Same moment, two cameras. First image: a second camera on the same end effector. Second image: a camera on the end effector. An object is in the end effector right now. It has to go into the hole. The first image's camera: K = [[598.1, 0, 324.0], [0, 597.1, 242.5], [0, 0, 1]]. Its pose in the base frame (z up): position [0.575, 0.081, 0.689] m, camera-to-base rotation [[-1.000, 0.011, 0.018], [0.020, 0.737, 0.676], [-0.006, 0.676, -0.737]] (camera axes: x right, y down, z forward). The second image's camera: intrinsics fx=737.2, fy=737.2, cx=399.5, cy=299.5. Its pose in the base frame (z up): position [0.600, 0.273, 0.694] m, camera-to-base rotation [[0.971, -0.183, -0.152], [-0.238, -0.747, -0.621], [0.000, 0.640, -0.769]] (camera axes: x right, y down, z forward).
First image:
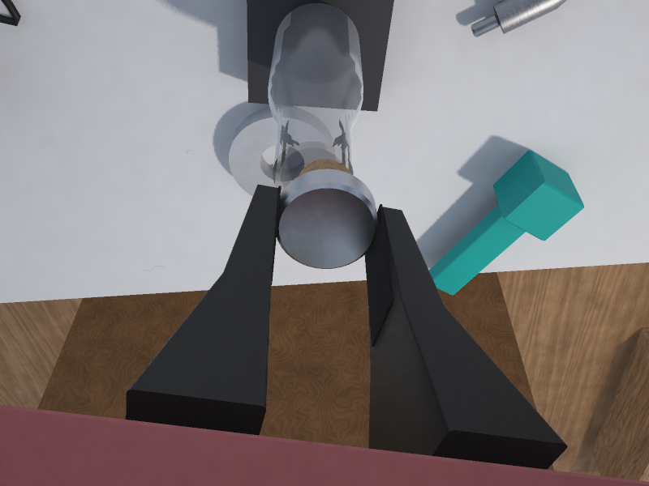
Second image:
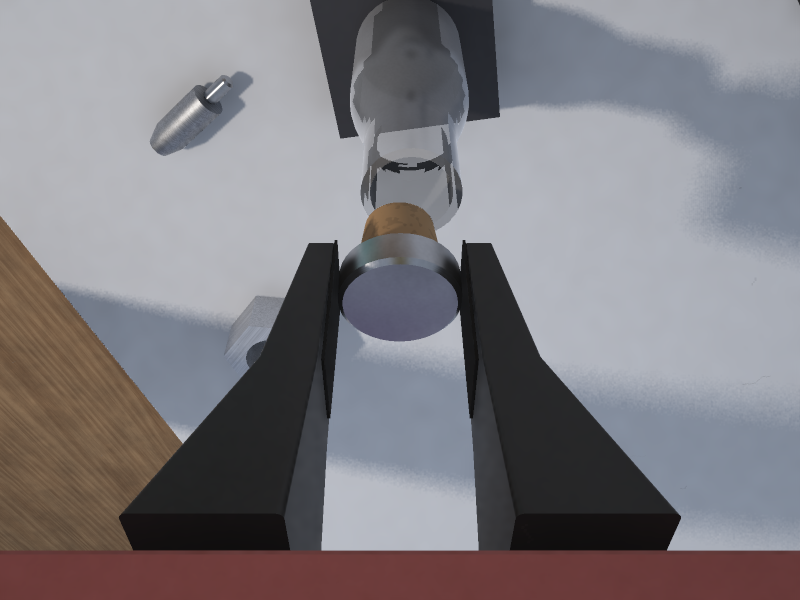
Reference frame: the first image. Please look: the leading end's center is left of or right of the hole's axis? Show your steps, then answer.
Leading end at (325, 184), hole at (312, 175)
Gap along the axis ≈ 8.4 mm
Pushed straight in, it lands at (325, 166)
Its miss has a component of 12.2 px right
Scale that way ≈ 3.44 px/mm
Offset = 12.2 / 3.44 = 3.5 mm
So: Right
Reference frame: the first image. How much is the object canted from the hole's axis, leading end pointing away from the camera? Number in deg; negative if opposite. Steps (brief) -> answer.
If it were straight, the object would be seen about 37° from end-on
It's seen about 29° from end-on
Its rear end leans 37 - 29 = 8° towards the camera, so its leading end points away from the camera
So: 8
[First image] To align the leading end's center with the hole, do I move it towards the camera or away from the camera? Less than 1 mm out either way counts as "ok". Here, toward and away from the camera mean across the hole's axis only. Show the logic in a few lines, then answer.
The first image: leading end at (325, 184), hole at (312, 175)
The second image: leading end at (399, 228), hole at (411, 194)
Let g be the gap along the axis, d the offset away from the first image's camera, and s the offset to the right in the first image
s ≈ 3.5 mm
In the first image it looks 2.2 mm out along the axis: 0.59 g + 0.81 d - 0.01 s = 2.2
In the second image it looks 7.7 mm out along the axis: 0.52 g - 0.84 d + 0.14 s = 7.7
Solving: g = 8.4 mm, d = -3.4 mm
So: Away
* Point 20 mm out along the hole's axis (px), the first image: (311, 219)
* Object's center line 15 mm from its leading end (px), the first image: (326, 212)
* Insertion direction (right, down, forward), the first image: [0.01, -0.68, 0.74]
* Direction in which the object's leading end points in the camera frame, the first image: [-0.02, -0.57, 0.82]
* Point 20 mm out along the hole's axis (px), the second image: (412, 244)
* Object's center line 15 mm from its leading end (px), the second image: (399, 276)
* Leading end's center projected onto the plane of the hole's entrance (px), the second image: (399, 208)
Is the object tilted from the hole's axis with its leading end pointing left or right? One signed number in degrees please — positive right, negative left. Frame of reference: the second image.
0
